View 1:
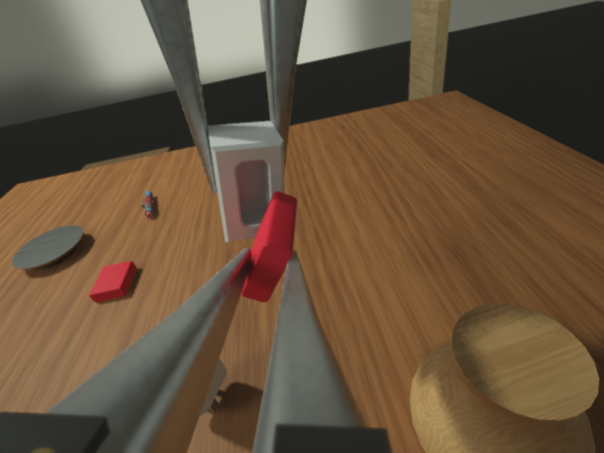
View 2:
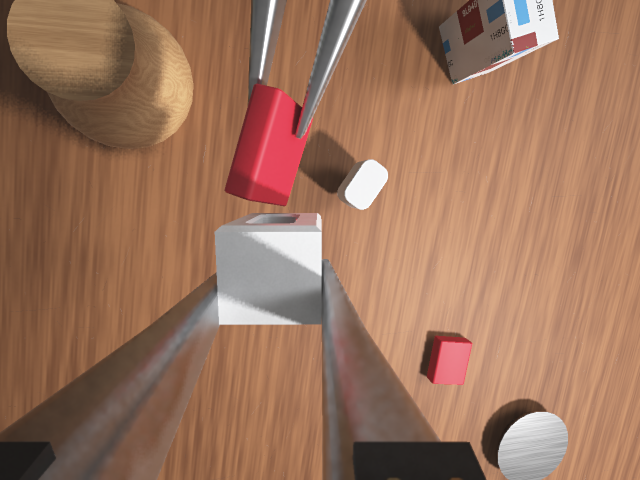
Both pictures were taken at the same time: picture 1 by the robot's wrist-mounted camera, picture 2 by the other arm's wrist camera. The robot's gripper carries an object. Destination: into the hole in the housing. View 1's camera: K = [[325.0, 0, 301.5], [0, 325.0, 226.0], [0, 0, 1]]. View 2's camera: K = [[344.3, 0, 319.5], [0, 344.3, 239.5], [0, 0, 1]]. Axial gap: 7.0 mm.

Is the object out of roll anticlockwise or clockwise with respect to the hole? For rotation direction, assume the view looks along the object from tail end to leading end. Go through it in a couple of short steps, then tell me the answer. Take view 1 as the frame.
Across its leading end, its midline runs from (265, 215) to (285, 222)
Matched to the hole, that would run from (264, 218) to (286, 219)
So it's rolled about 22° clockwise
Answer: Clockwise

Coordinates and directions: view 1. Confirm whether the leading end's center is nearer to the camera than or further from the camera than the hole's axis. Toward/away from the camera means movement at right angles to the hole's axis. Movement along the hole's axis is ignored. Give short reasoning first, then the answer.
View 1: leading end at (275, 219), hole at (254, 195)
View 2: leading end at (257, 199), hole at (275, 218)
Let g be the gap along the axis, d the offset away from view 1's camera, and s the offset to the right in view 1
s ≈ 6.3 mm
In view 1 it looks 15.6 mm out along the axis: 0.5 g + 0.87 d - 0.03 s = 15.6
In view 2 it looks 8.2 mm out along the axis: 1.0 g + 0.09 d - 0.01 s = 8.2
Solving: g = 7.0 mm, d = 14.1 mm
Answer: Further

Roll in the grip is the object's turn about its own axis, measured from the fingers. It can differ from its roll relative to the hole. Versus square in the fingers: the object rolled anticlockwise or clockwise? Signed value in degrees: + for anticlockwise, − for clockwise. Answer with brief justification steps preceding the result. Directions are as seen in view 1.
Across its leading end, its midline runs from (265, 215) to (285, 222)
Square in the fingers, that would run from (264, 218) to (286, 219)
So it's rolled about 22° clockwise
Answer: -22

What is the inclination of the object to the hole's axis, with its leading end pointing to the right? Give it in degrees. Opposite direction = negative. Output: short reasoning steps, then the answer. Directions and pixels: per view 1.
Leading end at (275, 219)
30 mm back along its center line: (269, 255)
If it were straight, that would be at (288, 252)
The difference has a component of 19.1 px to the left
At about 2.12 px/mm, that's 19.1 / 2.12 = 9.0 mm
Its tail end leans asin(9.0 / 30) = 17° that way, so its leading end points to the right
Answer: 17
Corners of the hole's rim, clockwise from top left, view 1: (235, 164), (267, 160), (271, 222), (242, 227)
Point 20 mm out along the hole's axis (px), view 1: (261, 215)
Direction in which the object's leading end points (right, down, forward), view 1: [0.03, -0.59, 0.81]
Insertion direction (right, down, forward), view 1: [-0.27, -0.55, 0.79]
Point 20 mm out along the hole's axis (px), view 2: (274, 168)
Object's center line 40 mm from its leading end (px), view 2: (283, 110)
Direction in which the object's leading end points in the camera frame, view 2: [-0.31, 0.94, 0.13]
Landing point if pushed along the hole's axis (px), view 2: (258, 215)
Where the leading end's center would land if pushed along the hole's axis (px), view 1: (272, 212)
